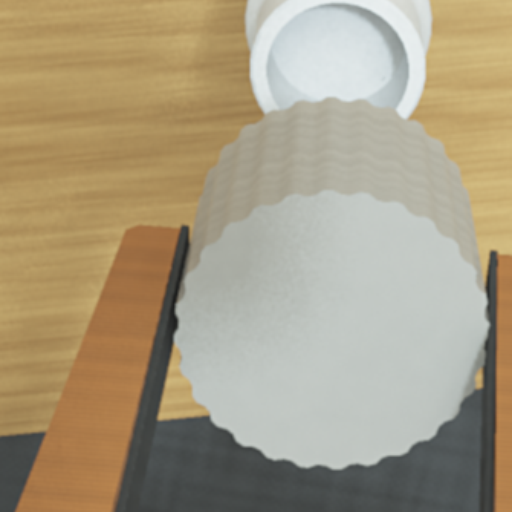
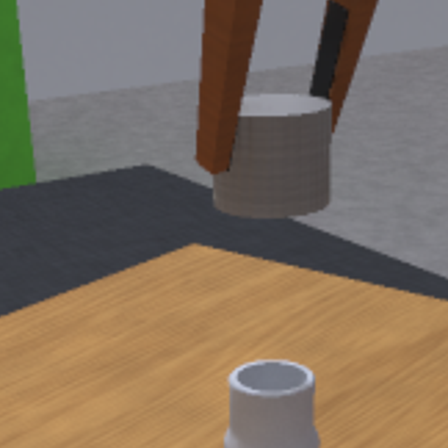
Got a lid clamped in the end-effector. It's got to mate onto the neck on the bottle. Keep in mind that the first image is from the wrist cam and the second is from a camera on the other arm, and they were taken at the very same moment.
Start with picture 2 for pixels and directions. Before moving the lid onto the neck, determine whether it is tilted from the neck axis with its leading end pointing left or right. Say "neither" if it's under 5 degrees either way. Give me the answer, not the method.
neither
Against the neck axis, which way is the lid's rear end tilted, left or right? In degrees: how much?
0 degrees
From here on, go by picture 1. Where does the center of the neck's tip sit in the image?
(338, 71)
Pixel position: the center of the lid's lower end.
(335, 224)
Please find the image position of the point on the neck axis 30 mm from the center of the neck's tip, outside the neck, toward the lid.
(336, 177)
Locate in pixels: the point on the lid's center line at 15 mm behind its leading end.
(333, 304)
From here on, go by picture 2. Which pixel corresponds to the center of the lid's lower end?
(271, 202)
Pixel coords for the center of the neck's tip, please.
(271, 376)
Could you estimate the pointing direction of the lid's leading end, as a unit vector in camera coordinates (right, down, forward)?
[0.03, 0.87, 0.49]
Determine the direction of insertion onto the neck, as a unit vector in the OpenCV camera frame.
[0.03, 0.87, 0.49]
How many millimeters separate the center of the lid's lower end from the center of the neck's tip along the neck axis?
40.4 mm
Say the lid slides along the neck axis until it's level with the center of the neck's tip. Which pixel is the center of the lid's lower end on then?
(271, 376)
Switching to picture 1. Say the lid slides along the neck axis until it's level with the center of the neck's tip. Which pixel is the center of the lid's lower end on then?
(337, 71)
